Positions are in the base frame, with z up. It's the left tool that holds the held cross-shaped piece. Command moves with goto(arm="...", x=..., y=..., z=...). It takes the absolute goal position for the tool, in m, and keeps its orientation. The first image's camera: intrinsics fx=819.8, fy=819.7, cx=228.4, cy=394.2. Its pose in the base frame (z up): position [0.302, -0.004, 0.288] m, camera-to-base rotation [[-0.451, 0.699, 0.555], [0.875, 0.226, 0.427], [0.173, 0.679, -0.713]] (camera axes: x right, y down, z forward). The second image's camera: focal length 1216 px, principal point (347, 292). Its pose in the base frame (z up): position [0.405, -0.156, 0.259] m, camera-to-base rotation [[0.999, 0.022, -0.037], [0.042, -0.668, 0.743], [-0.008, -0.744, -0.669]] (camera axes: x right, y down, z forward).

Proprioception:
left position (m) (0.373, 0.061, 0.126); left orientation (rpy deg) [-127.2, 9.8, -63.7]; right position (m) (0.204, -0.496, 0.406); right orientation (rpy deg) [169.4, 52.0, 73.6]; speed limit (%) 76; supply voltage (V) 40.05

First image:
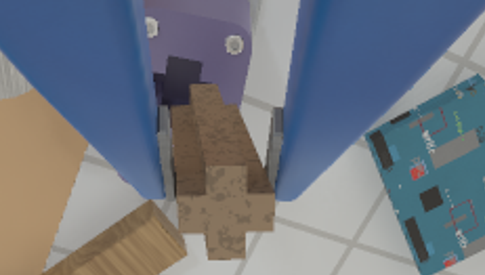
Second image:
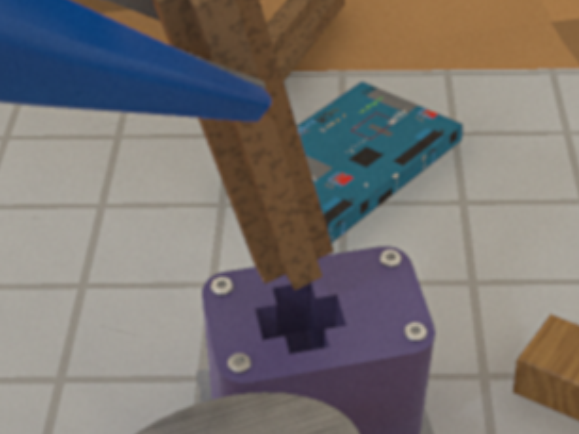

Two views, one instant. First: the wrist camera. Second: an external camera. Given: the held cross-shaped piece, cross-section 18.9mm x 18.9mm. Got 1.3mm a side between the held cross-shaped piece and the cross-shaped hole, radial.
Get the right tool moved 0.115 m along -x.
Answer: goto(arm="right", x=0.089, y=-0.496, z=0.406)

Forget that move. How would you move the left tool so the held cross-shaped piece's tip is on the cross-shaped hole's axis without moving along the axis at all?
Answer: goto(arm="left", x=0.375, y=0.054, z=0.125)
